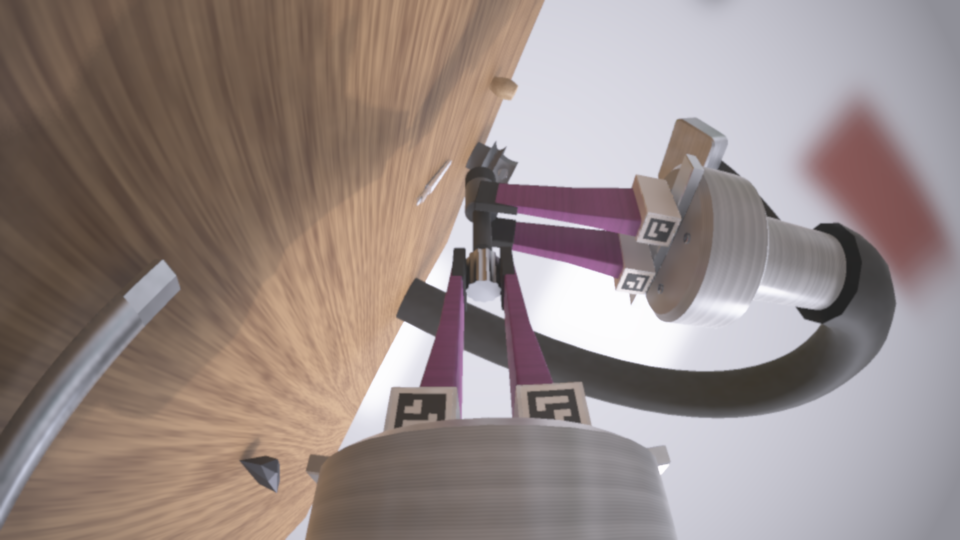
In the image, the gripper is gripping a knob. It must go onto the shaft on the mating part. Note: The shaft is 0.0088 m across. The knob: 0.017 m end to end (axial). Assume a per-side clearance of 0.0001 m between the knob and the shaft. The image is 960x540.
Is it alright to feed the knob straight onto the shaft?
Yes. It's lined up and straight, so guide it straight on.
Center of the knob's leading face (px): (482, 260)
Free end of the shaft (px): (482, 253)
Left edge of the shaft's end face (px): (475, 253)
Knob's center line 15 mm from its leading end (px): (483, 287)
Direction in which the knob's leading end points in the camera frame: [-0.01, -0.74, 0.67]
